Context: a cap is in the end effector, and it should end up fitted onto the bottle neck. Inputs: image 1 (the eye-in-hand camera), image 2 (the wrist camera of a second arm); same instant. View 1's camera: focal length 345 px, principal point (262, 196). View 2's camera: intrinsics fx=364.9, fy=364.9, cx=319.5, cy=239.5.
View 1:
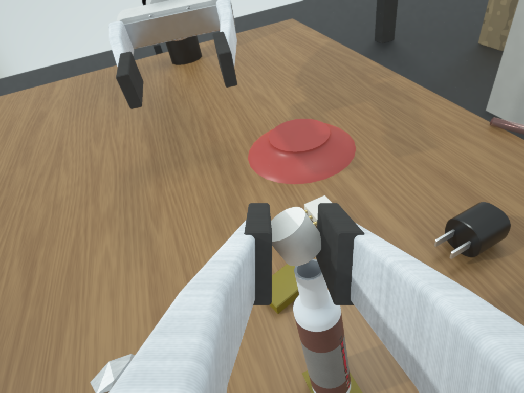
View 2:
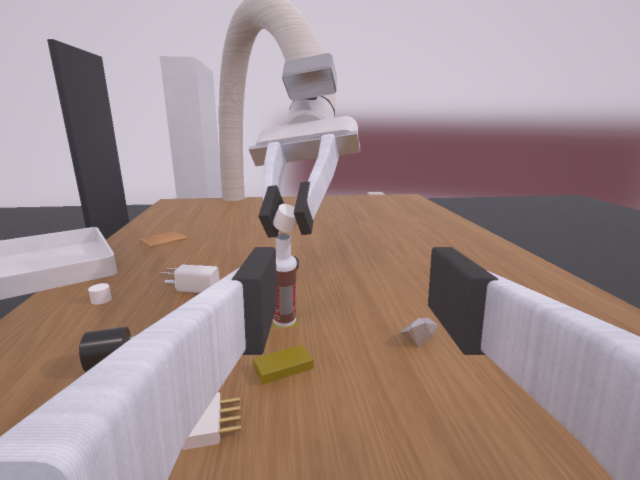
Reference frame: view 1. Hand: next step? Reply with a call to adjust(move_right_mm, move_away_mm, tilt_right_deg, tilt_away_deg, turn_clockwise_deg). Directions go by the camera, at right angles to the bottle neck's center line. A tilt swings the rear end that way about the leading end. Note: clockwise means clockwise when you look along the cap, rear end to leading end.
adjust(0.5, -1.0, 22, -2, 0)
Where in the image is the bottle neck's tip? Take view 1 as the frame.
(308, 268)
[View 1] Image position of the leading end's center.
(303, 248)
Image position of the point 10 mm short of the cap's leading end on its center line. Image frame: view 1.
(291, 232)
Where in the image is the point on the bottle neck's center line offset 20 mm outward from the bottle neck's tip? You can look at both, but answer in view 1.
(301, 232)
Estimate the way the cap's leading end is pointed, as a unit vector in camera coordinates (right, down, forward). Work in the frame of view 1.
[0.56, 0.72, 0.42]
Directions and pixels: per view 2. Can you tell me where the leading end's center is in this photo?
(283, 225)
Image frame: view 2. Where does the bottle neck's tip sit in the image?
(283, 236)
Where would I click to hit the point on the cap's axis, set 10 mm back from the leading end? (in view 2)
(287, 216)
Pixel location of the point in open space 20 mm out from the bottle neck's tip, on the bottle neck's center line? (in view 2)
(283, 214)
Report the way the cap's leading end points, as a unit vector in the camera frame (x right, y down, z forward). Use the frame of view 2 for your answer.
[-0.39, 0.77, 0.51]
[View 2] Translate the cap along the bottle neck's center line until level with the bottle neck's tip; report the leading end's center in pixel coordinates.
(283, 237)
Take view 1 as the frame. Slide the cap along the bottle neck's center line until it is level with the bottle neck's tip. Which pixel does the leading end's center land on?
(307, 267)
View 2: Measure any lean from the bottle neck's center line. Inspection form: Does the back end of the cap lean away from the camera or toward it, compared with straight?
The back end leans 7° toward the camera.
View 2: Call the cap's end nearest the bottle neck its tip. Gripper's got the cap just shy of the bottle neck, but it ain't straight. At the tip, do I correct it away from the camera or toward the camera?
Toward
